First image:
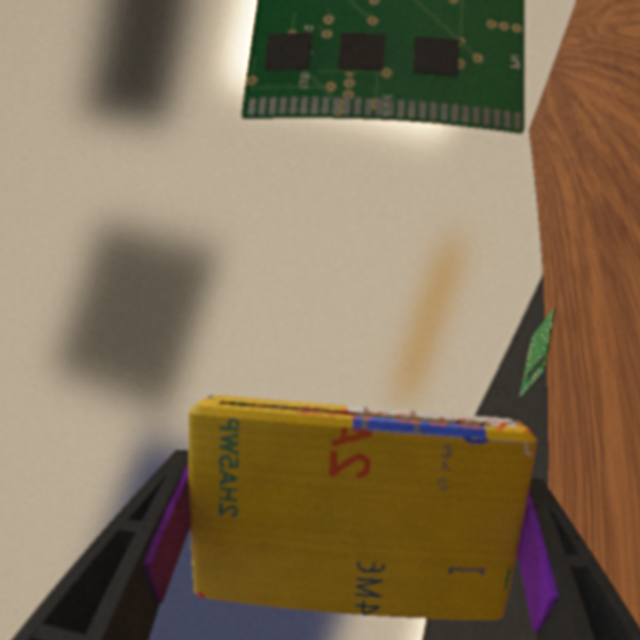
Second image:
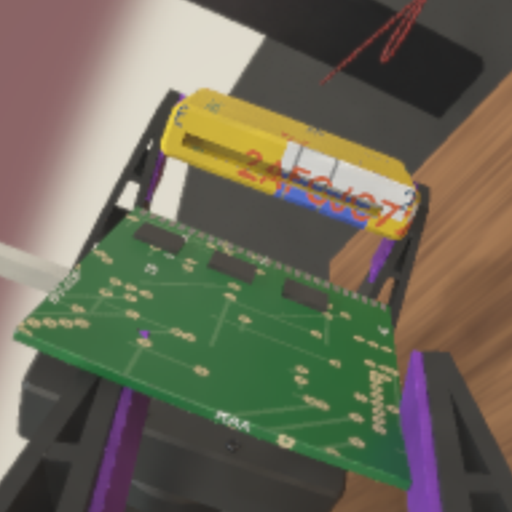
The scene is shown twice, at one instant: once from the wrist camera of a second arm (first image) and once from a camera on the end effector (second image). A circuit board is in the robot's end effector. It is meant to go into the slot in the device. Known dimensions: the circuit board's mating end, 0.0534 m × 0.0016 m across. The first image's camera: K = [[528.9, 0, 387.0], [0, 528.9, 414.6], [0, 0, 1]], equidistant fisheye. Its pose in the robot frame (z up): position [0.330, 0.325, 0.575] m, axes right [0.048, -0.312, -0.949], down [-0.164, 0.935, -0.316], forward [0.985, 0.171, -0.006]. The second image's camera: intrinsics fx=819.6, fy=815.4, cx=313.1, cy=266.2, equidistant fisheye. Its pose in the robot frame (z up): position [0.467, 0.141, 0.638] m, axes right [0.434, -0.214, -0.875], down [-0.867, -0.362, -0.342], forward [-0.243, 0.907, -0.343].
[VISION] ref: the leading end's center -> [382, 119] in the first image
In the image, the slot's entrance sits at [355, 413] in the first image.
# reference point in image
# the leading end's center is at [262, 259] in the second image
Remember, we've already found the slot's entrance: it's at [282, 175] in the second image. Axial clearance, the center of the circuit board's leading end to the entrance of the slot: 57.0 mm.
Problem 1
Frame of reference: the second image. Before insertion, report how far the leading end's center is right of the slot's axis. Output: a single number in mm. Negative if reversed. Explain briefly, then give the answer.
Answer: Leading end at [262, 259], slot at [282, 175]
Gap along the axis ≈ 57.0 mm
Pushed straight in, it lands at [276, 194]
Its miss has a component of 6.9 px left
Scale that way ≈ 3.82 px/mm
Offset = 6.9 / 3.82 = 1.8 mm
So: -1.8
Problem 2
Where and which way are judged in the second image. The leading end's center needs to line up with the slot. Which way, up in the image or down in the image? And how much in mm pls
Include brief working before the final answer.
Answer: Leading end at [262, 259], slot at [282, 175]
Gap along the axis ≈ 57.0 mm
Pushed straight in, it lands at [276, 194]
Its miss has a component of 18.7 px down in the image
Scale that way ≈ 3.72 px/mm
Offset = 18.7 / 3.72 = 5.0 mm
So: up, 5.0 mm
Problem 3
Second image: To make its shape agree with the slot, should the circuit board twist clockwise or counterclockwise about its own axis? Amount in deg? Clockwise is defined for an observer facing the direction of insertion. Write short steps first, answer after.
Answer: Across its leading end, its midline runs from [139, 210] to [384, 307]
Matched to the slot, that would run from [138, 212] to [385, 306]
So it's rolled about 1° clockwise
So: counterclockwise, 1 degree
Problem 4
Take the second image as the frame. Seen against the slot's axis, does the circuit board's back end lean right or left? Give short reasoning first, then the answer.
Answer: Leading end at [262, 259]
50 mm back along its center line: [227, 366]
If it were straight, that would be at [239, 368]
The difference has a component of 11.9 px left
At about 7.19 px/mm, that's 11.9 / 7.19 = 1.7 mm
Its back end leans asin(1.7 / 50) = 2° that way, so its leading end points right
So: left
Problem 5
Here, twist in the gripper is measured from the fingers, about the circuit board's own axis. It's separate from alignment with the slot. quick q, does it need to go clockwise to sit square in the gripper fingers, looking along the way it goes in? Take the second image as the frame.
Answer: no
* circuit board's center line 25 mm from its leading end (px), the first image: [390, 9]
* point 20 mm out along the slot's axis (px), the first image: [363, 312]
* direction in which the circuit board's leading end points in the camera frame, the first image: [-0.06, 0.97, 0.22]
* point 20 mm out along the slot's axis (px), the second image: [279, 192]
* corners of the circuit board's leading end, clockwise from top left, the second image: [140, 207], [386, 304], [382, 311], [137, 214]
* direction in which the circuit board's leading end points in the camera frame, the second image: [0.04, -0.31, 0.95]
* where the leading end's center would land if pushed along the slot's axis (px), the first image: [355, 419]
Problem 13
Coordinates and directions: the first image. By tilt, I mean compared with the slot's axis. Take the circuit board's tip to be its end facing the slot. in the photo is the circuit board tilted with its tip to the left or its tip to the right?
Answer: right
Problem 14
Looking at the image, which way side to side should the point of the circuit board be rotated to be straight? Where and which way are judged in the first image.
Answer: Left
